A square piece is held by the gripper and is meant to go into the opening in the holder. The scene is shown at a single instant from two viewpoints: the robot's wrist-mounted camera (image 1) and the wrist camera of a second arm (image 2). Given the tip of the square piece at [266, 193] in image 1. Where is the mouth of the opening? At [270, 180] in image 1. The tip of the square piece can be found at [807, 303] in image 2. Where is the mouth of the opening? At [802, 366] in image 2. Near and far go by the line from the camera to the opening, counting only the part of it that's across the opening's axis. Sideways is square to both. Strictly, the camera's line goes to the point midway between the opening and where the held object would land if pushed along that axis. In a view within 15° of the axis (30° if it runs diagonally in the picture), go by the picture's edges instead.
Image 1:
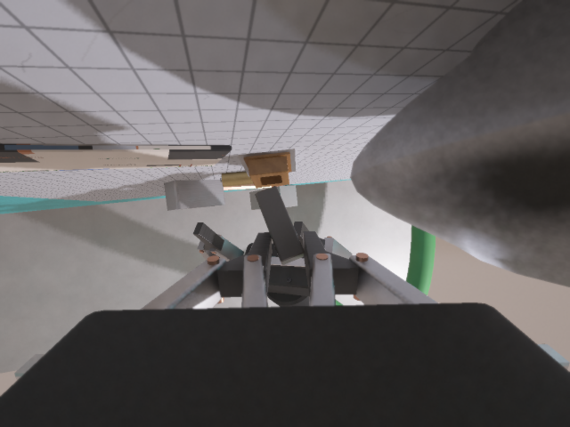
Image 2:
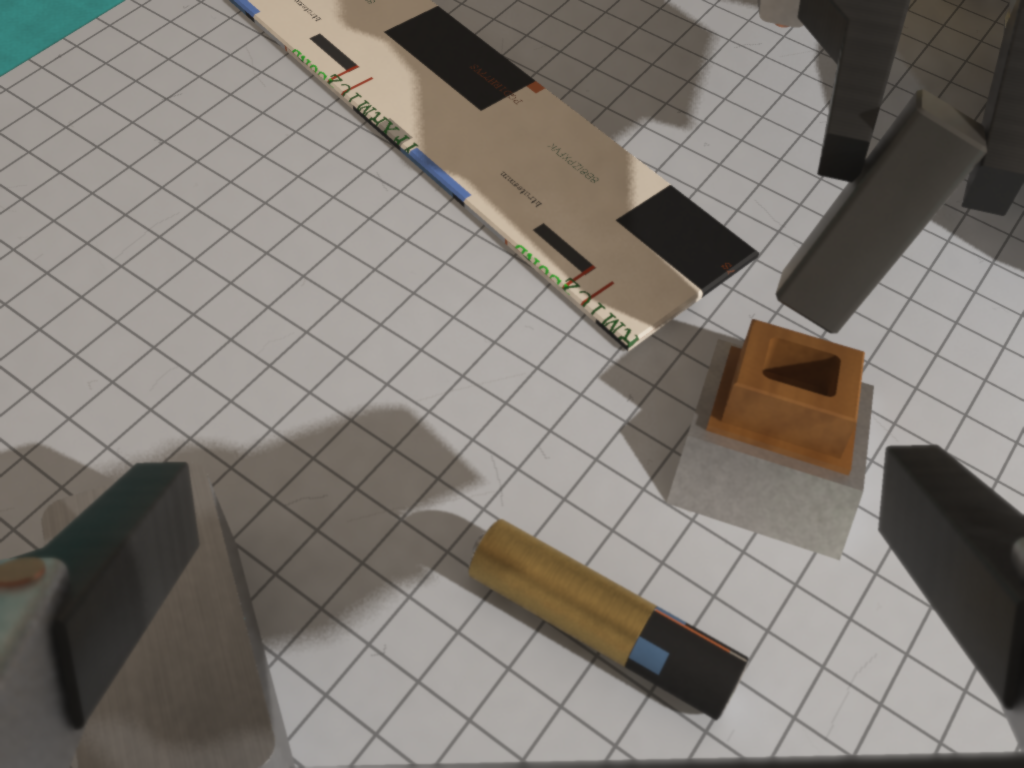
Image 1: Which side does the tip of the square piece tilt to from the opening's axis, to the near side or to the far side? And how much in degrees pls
Far side, 7.0°
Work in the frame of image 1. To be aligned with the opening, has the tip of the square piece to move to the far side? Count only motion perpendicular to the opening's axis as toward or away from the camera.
Yes
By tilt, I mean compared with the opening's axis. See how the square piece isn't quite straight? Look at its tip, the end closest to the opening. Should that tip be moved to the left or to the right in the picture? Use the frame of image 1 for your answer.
Right
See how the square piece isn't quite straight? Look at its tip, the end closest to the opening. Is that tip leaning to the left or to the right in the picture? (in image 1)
Left
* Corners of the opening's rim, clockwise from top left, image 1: [257, 177], [281, 175], [282, 183], [261, 185]
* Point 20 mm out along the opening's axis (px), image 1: [273, 214]
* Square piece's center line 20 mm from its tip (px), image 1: [279, 226]
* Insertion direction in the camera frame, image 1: [-0.09, -0.97, 0.23]
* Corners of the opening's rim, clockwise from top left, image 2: [771, 335], [841, 356], [835, 399], [761, 376]
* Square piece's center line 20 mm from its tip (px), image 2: [880, 211]
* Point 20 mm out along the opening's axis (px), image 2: [839, 270]
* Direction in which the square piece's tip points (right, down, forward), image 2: [-0.42, 0.70, 0.58]
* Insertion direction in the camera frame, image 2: [-0.13, 0.76, 0.63]
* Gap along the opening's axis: 9.2 mm
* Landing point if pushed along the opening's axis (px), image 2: [791, 345]
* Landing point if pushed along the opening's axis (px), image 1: [265, 177]
